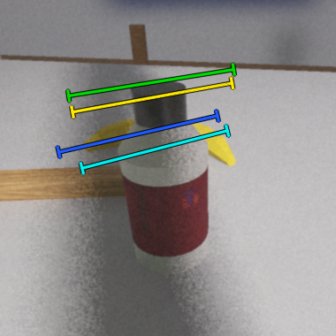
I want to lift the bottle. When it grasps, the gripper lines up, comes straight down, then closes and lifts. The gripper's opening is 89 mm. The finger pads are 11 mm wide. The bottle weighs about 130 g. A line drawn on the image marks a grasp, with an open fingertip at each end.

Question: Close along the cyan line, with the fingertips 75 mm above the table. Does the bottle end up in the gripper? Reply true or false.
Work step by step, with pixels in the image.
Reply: Open fingertips: [82, 168] and [227, 130]
Way in: clear.
The fingers overlap it by 34 mm from their tips.
Width at the pads: 49 mm
Once gripped, the pads press on it head-on.
Weight: about 130 g
Center of mass: [167, 190], 1 mm horizontally from the middle of where it's gripped
The pads can hold that.
Answer: true
